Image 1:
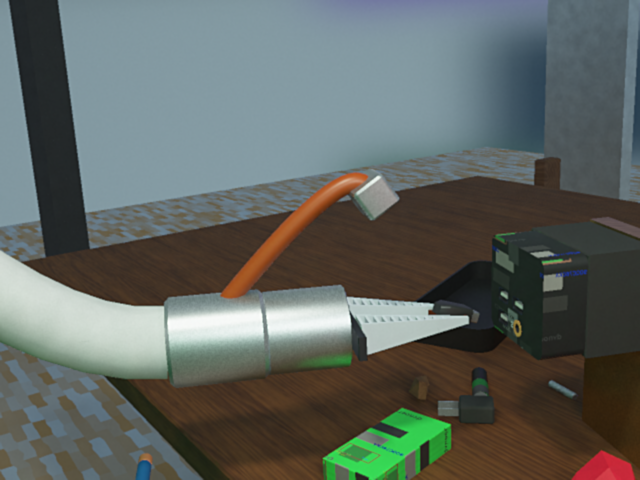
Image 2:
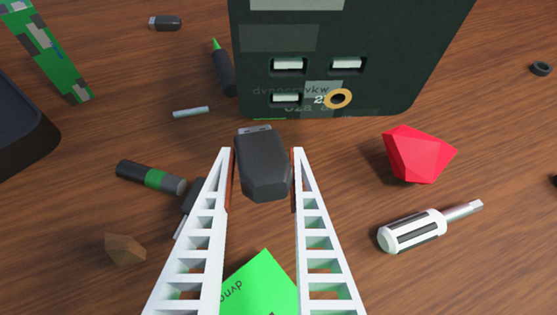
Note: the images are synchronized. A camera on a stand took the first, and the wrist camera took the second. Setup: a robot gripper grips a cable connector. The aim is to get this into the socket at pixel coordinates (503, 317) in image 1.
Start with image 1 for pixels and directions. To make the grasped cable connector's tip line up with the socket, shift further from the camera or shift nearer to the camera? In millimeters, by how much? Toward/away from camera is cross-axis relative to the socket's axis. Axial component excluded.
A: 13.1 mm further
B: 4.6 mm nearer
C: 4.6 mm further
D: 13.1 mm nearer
D

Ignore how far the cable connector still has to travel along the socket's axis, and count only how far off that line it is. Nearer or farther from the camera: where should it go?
nearer

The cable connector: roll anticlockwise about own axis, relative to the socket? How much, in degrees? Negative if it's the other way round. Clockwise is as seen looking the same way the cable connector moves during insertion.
2

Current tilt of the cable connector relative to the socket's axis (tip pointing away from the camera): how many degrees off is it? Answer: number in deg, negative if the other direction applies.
15
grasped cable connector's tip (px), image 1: (473, 315)
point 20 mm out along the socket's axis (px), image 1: (477, 321)
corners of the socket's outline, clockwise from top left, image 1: (499, 309), (507, 315), (507, 326), (498, 319)
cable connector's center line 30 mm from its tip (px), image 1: (439, 309)
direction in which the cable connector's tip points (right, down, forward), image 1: [0.90, 0.20, 0.38]
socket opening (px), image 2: (285, 100)
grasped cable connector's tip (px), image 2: (254, 134)
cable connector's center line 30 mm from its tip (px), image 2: (268, 186)
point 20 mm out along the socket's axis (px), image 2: (290, 137)
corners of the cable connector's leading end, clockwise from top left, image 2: (236, 128), (270, 123), (271, 140), (239, 145)
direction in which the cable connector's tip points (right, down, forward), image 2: [-0.21, -0.59, 0.78]
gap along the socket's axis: 17.2 mm
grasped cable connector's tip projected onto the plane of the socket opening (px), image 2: (253, 102)
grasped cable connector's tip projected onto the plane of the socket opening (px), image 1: (495, 313)

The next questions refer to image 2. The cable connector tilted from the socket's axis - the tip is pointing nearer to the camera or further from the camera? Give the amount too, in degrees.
further, 19 degrees

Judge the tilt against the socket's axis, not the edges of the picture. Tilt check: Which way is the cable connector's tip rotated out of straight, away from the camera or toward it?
The tip is rotated 19° away from the camera.
